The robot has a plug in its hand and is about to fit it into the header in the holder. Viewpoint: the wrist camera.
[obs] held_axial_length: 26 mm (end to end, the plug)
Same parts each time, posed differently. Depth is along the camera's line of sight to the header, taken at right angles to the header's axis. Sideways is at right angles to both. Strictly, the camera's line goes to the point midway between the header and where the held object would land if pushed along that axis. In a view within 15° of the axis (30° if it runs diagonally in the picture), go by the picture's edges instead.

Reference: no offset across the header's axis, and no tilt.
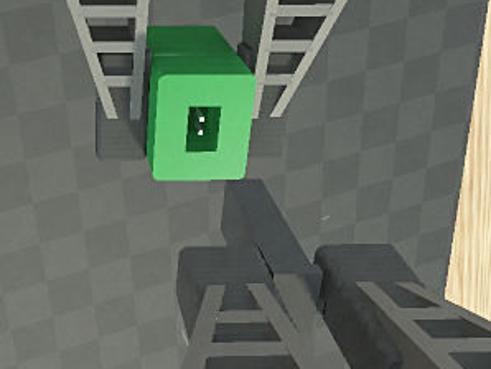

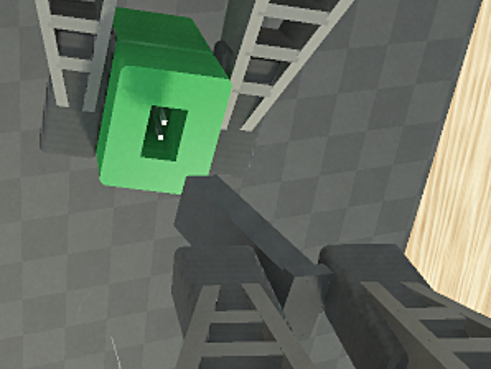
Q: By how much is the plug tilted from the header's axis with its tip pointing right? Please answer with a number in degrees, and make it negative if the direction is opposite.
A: -16.5
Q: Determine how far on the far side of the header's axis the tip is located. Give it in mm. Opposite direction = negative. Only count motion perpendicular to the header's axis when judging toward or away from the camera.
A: 5.3
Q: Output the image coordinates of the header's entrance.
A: (163, 134)
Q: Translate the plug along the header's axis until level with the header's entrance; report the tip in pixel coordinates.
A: (180, 160)

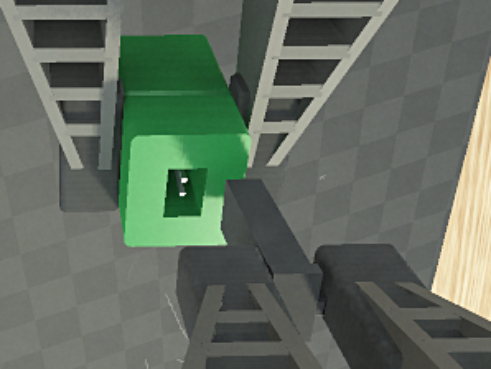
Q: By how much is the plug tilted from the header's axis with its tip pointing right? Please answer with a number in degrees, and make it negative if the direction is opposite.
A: -2.7
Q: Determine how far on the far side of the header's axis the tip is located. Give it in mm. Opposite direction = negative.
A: 2.8
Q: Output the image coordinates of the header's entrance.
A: (185, 193)
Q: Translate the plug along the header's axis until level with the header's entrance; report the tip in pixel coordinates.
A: (236, 193)

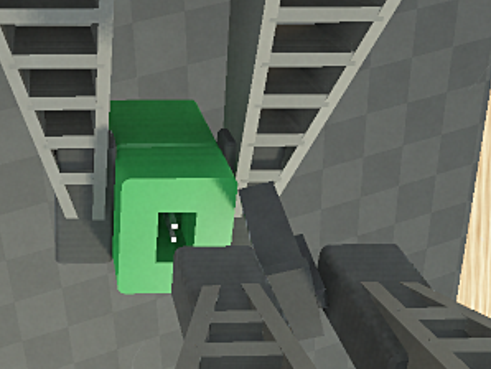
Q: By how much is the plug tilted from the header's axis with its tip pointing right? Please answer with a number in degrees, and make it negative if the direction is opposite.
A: 5.2
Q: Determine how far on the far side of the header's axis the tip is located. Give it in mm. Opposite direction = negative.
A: -0.6
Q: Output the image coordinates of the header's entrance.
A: (175, 238)
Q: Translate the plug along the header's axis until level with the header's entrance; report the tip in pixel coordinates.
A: (256, 201)

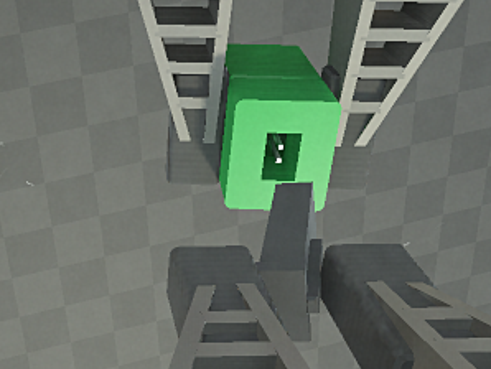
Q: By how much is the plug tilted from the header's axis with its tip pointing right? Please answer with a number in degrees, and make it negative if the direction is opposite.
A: 12.6
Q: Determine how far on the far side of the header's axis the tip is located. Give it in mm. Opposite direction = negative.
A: -1.9
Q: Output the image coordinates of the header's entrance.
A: (281, 157)
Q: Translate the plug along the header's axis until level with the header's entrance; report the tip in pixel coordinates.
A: (272, 150)

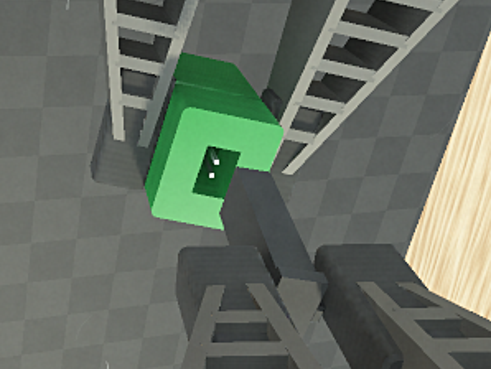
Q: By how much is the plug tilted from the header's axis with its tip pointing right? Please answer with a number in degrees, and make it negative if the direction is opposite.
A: 3.4
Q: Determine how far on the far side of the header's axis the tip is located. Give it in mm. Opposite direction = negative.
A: -3.4
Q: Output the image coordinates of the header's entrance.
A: (216, 172)
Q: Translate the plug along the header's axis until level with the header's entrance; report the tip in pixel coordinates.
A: (221, 149)

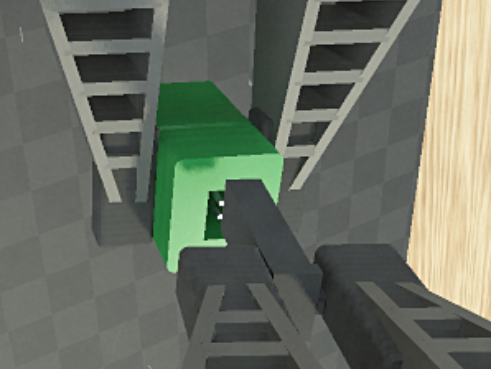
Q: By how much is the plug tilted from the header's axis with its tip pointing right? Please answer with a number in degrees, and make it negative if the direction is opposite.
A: 5.1
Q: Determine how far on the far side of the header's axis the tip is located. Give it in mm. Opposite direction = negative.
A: -4.7
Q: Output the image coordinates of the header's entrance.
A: (223, 214)
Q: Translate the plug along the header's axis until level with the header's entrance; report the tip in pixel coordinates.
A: (225, 183)
